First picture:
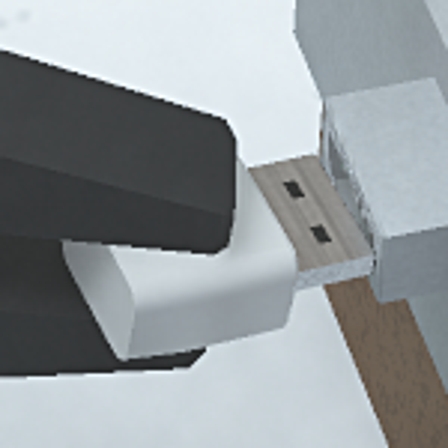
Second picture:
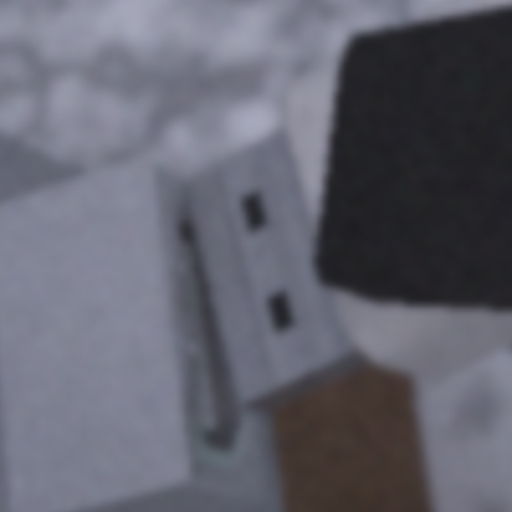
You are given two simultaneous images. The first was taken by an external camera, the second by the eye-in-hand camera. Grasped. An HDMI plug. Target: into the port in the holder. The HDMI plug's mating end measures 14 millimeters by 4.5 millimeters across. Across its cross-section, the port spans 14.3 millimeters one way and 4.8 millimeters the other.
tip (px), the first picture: [342, 219]
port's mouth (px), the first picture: [350, 200]
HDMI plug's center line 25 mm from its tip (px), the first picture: [107, 272]
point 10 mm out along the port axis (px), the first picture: [251, 219]
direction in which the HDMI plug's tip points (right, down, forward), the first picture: [0.89, -0.16, 0.42]
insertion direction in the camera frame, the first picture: [0.95, -0.16, 0.26]
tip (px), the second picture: [230, 299]
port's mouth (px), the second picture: [209, 331]
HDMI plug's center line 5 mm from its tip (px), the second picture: [300, 263]
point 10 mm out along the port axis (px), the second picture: [367, 285]
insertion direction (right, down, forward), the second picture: [-0.88, 0.28, 0.39]
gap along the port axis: 1.2 mm
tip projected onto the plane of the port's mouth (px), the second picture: [211, 305]
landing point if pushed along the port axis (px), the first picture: [355, 216]
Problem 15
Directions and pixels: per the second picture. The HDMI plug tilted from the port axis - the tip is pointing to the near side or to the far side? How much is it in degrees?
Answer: far side, 3 degrees
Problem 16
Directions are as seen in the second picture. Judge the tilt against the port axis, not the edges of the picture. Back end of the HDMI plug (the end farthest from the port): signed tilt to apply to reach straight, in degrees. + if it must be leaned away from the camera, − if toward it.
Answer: 3°
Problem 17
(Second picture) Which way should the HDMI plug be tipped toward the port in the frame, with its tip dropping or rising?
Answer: rising
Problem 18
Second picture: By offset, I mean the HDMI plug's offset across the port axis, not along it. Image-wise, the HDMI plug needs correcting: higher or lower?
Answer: Lower
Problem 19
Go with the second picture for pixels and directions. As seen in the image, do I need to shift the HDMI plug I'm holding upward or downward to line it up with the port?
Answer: downward
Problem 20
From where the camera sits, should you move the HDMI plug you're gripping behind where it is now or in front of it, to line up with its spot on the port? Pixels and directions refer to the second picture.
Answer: In front
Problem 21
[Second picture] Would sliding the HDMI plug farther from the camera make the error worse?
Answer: Yes
